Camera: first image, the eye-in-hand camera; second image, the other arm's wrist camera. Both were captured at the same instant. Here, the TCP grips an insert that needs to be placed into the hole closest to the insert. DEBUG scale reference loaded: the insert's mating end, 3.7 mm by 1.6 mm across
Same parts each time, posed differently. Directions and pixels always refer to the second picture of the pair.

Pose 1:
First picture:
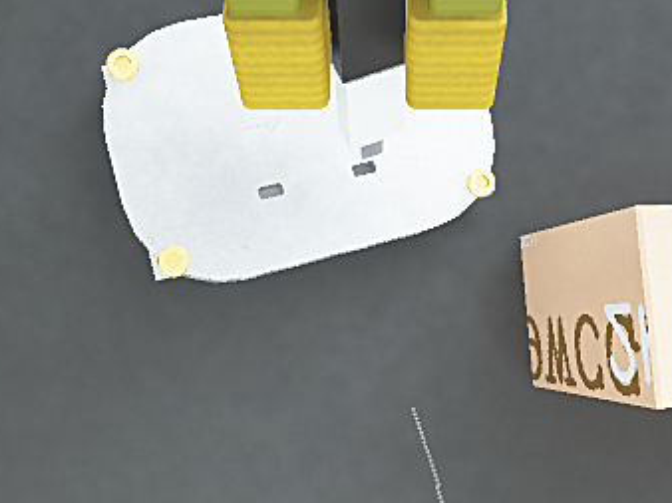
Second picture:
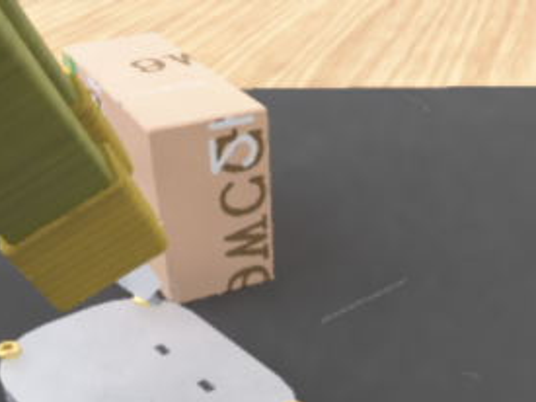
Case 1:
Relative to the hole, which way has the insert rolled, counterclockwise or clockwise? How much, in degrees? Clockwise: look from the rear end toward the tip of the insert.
counterclockwise, 5 degrees
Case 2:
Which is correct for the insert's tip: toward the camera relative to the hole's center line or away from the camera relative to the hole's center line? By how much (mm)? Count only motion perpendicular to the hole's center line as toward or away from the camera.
toward, 1.3 mm
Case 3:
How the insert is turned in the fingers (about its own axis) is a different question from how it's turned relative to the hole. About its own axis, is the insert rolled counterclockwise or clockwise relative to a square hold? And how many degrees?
counterclockwise, 24 degrees
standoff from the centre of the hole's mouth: 12.1 mm

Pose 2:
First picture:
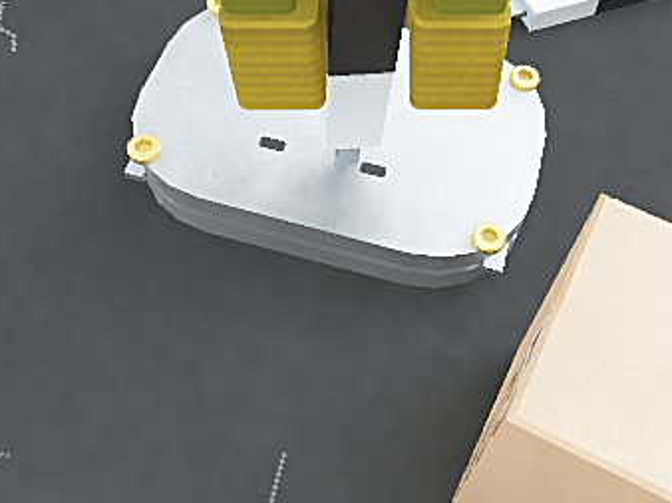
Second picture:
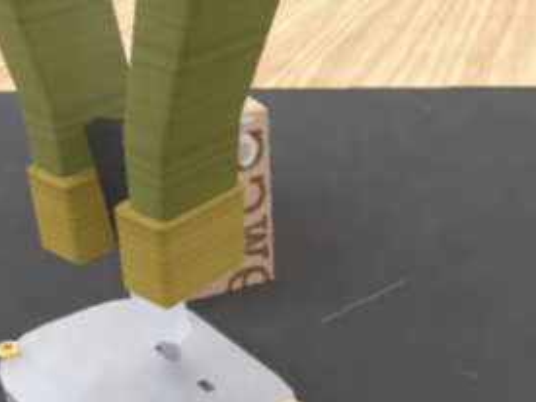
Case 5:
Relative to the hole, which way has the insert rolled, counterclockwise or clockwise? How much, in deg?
counterclockwise, 27 degrees
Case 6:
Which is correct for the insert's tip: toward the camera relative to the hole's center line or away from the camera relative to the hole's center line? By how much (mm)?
toward, 4.0 mm
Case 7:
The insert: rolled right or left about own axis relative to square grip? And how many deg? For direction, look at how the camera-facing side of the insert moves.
right, 12 degrees
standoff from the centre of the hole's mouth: 0.3 mm

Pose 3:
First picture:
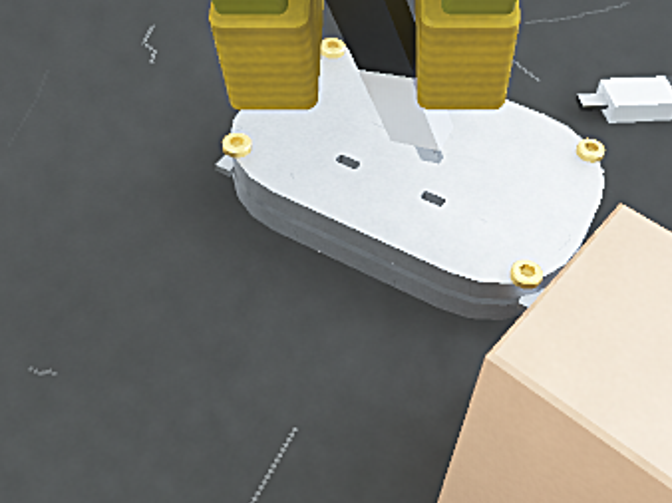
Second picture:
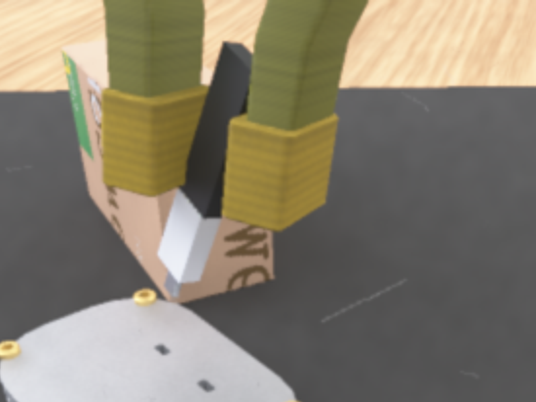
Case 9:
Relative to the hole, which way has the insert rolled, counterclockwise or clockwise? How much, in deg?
clockwise, 1 degree
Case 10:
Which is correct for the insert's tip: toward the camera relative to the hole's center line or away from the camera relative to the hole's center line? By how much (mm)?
away, 1.5 mm
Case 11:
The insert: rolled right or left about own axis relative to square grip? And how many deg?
left, 28 degrees
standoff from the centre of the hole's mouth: 12.6 mm

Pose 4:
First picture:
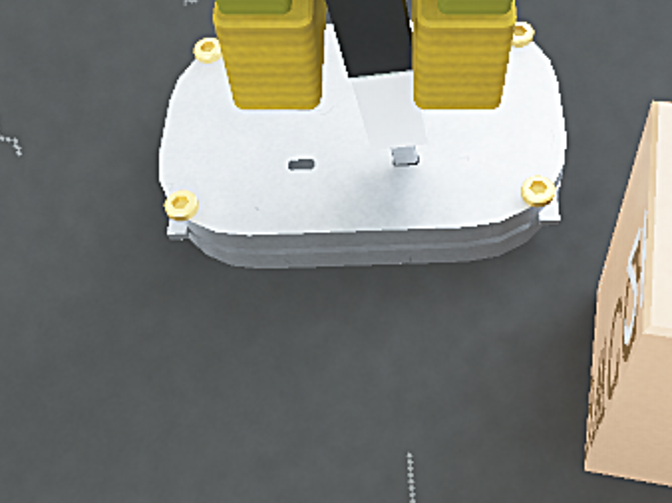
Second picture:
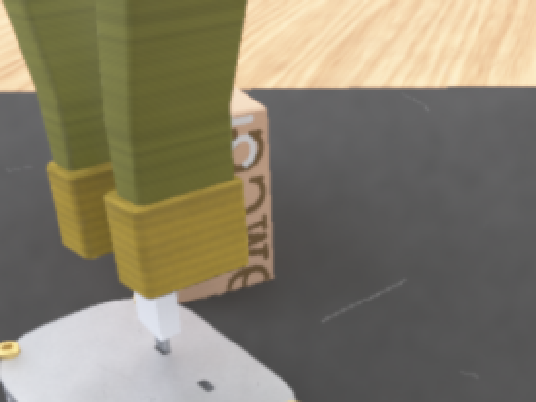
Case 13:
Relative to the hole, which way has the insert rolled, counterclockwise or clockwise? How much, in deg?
0 degrees
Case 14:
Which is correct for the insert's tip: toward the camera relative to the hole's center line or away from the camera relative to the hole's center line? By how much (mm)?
away, 0.1 mm
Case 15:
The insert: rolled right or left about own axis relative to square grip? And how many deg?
0 degrees
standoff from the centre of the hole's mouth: 0.4 mm

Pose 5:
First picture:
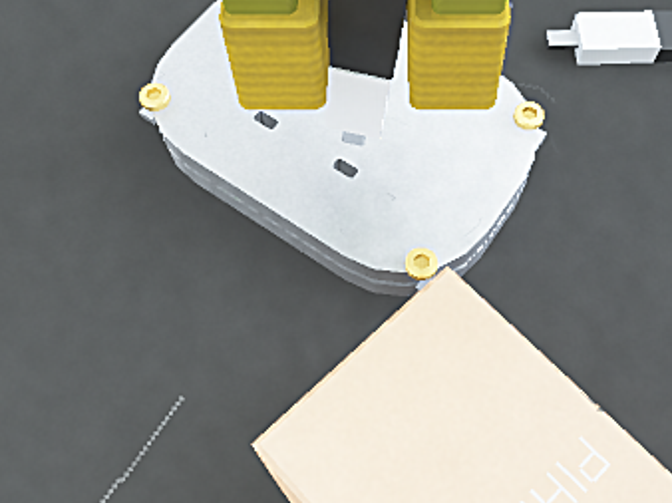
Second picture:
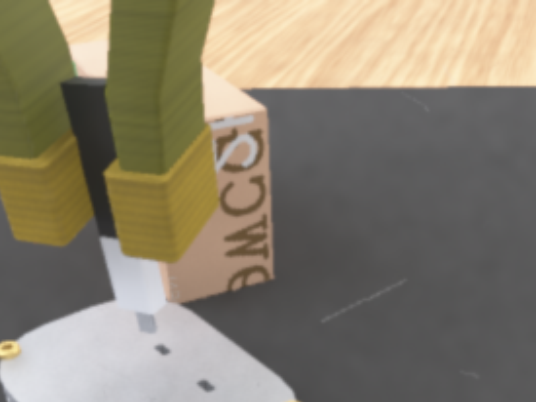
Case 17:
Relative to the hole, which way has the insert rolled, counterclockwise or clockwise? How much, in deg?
counterclockwise, 23 degrees
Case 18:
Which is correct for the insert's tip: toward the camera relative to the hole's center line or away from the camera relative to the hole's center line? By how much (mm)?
toward, 1.0 mm
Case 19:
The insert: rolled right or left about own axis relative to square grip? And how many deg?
left, 11 degrees
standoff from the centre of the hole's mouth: 5.6 mm

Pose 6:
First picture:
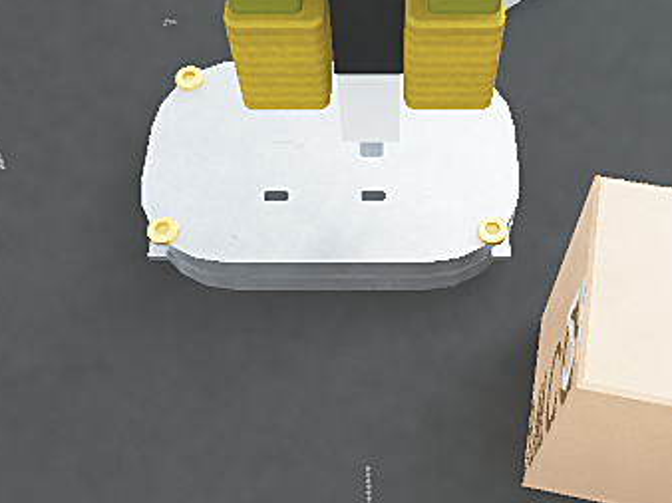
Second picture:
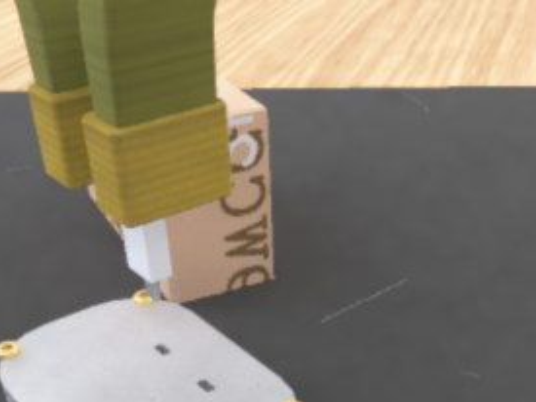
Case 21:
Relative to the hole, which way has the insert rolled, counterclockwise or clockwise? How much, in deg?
0 degrees
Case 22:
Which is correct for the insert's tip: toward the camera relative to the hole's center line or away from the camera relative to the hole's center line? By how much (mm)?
0.0 mm
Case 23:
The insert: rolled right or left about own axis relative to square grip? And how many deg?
0 degrees
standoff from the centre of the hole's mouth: 12.4 mm
